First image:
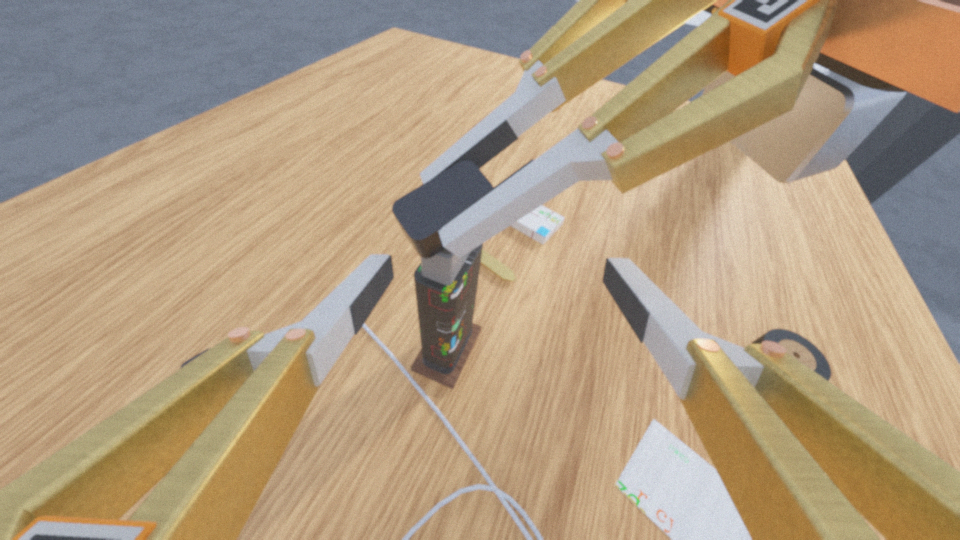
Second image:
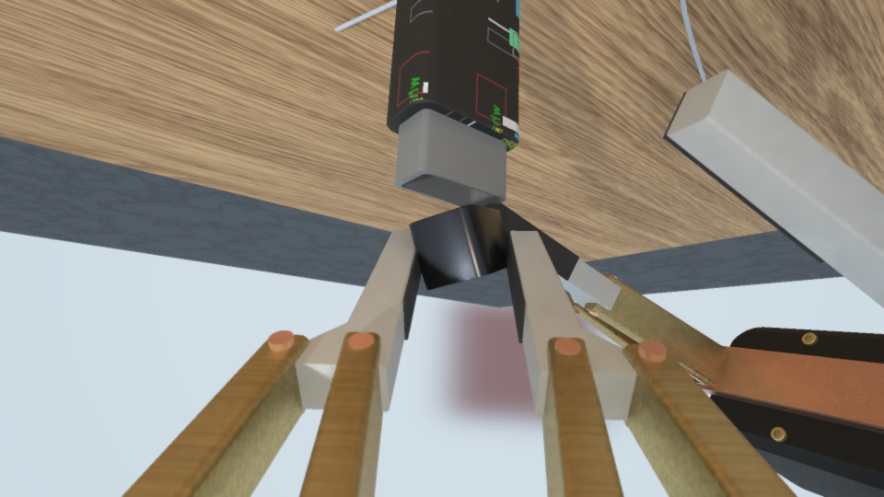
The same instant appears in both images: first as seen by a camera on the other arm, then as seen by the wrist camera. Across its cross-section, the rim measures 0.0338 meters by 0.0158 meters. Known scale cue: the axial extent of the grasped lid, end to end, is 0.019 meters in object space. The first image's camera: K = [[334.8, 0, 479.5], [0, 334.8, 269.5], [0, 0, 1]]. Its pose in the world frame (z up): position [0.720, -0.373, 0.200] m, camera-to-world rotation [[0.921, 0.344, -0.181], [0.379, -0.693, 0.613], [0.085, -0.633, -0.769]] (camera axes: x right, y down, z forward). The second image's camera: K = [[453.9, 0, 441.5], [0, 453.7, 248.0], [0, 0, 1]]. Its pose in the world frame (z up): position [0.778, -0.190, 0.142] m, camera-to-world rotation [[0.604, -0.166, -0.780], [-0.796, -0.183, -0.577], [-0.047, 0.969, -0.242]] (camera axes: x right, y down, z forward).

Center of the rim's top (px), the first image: (450, 229)
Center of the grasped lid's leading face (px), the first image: (448, 221)
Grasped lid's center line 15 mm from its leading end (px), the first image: (444, 204)
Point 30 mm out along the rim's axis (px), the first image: (452, 174)
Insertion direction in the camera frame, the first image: [-0.09, 0.63, 0.77]
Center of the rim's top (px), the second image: (451, 192)
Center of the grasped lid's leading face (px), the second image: (457, 216)
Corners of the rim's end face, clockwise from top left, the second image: (391, 185), (421, 169), (508, 199), (475, 211)
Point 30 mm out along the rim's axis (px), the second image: (447, 288)
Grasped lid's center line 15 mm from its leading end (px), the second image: (470, 263)
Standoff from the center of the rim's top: 7.0 mm
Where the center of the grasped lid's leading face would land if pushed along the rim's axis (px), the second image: (458, 195)
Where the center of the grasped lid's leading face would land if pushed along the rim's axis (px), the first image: (448, 233)

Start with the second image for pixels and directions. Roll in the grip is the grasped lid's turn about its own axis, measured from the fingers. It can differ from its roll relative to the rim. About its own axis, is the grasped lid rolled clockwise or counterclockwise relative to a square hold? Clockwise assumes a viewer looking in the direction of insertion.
Counterclockwise

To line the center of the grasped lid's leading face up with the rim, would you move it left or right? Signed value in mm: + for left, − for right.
+2.1

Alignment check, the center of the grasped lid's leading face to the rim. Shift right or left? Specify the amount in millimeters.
Left, 2.1 mm

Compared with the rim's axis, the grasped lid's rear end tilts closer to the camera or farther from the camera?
Farther

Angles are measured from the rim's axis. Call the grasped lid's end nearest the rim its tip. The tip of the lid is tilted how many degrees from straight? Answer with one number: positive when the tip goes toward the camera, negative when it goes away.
+11°

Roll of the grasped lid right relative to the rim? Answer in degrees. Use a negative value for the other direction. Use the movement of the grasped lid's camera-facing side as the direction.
+32

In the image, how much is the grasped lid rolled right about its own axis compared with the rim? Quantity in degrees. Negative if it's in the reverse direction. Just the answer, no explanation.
+32

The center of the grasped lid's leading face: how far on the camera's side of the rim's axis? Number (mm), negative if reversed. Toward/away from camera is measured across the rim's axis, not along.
-1.7

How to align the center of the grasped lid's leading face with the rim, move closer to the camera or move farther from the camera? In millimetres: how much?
Closer, 1.7 mm

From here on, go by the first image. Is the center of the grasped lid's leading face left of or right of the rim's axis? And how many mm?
Left, 1.1 mm

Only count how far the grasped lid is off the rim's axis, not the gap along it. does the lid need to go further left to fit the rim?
no
